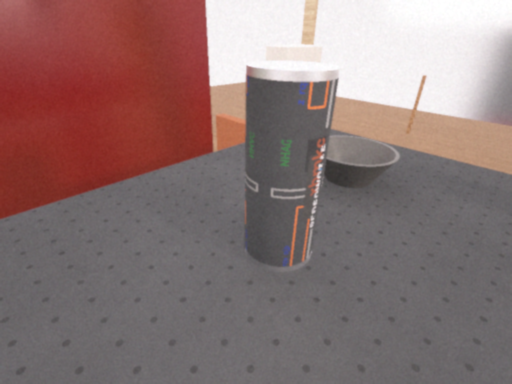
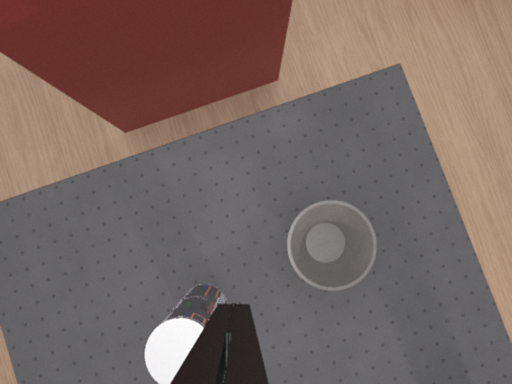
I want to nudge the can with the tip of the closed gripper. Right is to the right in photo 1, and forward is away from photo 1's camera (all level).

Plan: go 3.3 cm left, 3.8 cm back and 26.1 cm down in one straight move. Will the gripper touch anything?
Yes.
